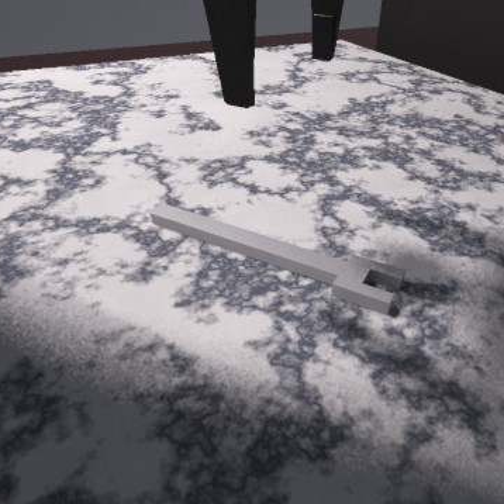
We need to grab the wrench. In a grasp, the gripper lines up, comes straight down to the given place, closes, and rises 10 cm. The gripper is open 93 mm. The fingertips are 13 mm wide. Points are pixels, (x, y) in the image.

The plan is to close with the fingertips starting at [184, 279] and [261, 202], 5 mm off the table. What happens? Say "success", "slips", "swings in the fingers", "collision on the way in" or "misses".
success
